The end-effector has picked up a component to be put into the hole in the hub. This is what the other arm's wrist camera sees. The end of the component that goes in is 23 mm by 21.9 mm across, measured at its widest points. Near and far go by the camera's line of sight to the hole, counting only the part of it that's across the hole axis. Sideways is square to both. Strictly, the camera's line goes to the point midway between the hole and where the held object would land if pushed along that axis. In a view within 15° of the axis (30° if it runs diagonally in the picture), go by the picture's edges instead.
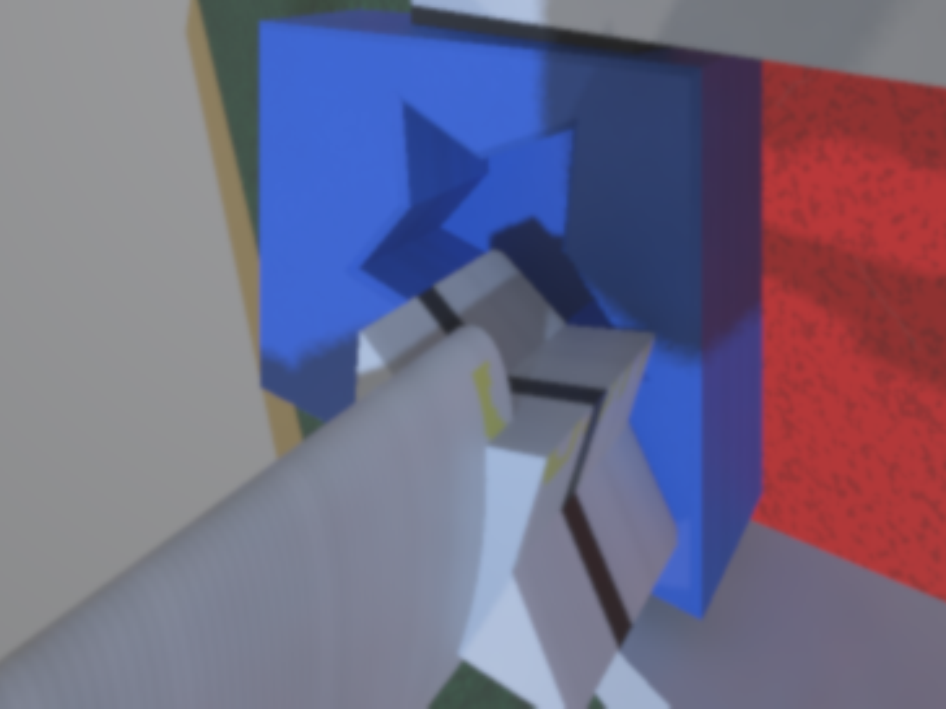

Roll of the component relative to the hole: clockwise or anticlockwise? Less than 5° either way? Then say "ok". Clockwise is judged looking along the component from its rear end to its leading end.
clockwise

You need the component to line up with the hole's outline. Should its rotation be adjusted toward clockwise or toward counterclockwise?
It should be adjusted toward counterclockwise.

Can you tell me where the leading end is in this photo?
(553, 398)

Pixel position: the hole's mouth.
(476, 259)

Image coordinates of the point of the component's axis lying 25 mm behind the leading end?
(321, 634)

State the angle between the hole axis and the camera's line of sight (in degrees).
41°

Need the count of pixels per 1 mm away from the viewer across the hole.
9.2

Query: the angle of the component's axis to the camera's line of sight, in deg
42°

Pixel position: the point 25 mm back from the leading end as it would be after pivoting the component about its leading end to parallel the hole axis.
(319, 628)

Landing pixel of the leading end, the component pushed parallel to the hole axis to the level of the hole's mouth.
(555, 397)

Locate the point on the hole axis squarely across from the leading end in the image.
(474, 260)
